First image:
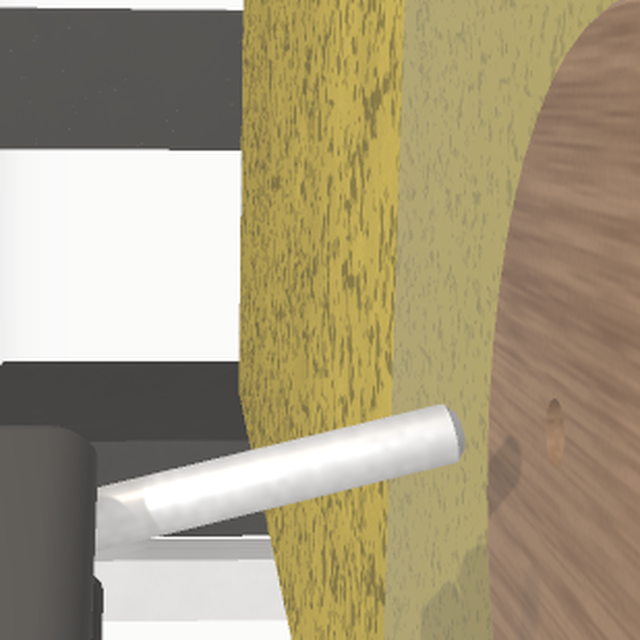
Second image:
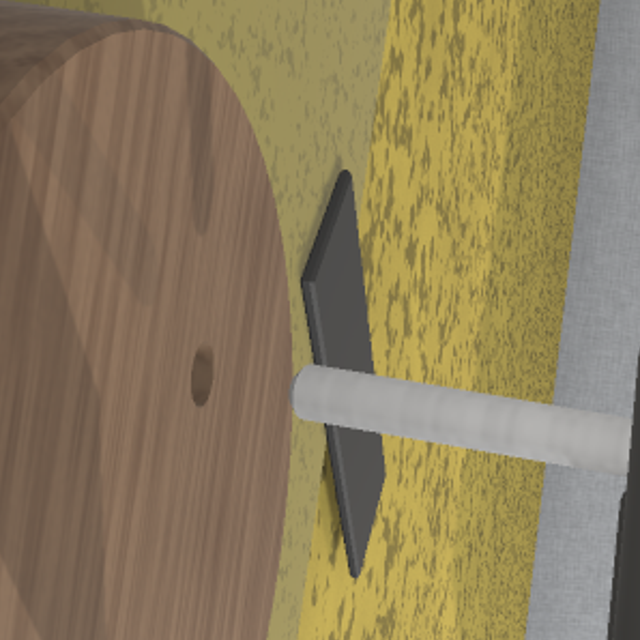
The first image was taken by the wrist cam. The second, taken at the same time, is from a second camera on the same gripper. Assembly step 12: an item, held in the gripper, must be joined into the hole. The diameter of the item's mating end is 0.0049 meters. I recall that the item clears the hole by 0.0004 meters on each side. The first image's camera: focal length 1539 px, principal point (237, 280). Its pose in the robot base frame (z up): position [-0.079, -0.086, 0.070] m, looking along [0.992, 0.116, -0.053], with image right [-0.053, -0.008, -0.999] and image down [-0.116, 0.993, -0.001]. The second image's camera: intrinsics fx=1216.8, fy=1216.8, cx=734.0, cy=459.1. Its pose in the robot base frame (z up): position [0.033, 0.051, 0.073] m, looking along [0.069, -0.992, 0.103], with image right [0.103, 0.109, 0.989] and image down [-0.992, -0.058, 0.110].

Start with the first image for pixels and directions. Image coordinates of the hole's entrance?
(555, 433)

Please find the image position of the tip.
(458, 430)

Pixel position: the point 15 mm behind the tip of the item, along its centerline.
(281, 474)

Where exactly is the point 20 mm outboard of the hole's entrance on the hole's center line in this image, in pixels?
(312, 434)

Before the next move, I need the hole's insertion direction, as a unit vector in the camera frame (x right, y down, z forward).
[1.00, 0.00, 0.05]

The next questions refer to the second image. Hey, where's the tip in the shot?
(298, 390)

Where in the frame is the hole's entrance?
(202, 374)

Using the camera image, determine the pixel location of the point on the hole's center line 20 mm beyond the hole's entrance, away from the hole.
(435, 400)

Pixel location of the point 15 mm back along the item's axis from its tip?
(460, 418)

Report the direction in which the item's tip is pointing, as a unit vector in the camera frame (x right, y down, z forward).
[-0.98, -0.17, 0.12]

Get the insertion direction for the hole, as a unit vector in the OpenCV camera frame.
[-0.99, -0.11, -0.10]

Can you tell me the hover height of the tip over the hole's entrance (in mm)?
8.1 mm

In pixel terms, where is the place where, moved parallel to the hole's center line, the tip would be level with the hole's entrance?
(203, 379)

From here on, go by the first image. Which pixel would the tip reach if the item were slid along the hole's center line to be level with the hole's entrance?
(556, 430)

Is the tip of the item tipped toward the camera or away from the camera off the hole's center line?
away

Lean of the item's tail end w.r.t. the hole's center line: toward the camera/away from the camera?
toward

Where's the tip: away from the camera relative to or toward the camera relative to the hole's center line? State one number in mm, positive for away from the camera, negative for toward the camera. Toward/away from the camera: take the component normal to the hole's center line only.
-0.5

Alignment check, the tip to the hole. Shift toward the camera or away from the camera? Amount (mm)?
away, 0.5 mm

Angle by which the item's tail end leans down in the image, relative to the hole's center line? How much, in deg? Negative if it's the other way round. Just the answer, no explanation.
13

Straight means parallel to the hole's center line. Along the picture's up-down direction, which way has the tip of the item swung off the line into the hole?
Upward

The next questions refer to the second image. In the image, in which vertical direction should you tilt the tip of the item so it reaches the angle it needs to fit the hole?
Down

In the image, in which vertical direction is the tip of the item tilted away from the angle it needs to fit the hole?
Up
